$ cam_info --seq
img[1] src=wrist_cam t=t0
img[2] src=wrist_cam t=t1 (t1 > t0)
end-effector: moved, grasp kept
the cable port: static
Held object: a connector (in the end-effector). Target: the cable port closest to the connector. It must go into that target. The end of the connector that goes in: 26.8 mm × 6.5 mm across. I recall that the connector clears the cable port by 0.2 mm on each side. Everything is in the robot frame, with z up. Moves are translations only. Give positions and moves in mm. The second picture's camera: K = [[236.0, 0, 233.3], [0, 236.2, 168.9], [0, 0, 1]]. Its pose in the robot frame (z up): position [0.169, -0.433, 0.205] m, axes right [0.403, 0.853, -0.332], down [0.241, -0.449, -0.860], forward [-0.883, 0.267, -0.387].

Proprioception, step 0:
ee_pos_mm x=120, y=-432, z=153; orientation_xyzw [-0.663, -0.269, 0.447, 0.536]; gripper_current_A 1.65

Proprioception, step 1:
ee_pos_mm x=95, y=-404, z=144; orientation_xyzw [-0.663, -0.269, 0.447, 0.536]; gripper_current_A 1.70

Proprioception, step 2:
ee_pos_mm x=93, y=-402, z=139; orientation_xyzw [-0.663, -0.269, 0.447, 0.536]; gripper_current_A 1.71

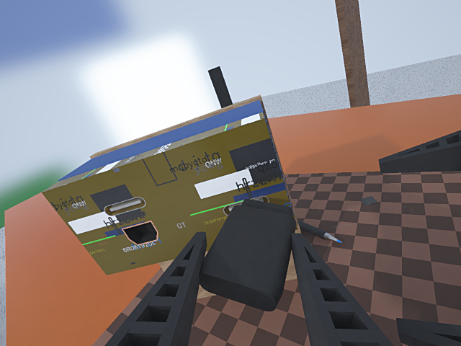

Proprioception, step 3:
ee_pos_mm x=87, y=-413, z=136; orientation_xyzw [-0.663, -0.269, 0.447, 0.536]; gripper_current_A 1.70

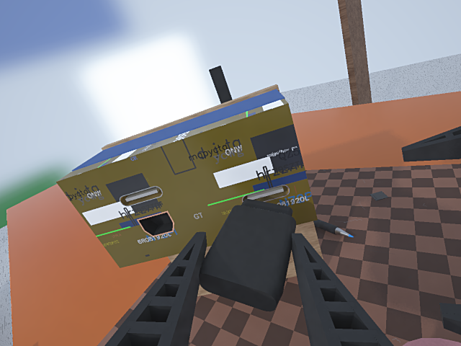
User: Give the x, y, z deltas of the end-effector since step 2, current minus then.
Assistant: x=-6, y=-11, z=-3
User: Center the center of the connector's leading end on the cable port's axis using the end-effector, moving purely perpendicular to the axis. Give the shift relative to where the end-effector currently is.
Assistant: x=0, y=0, z=0
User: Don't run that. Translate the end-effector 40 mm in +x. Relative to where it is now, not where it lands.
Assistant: x=40, y=0, z=0
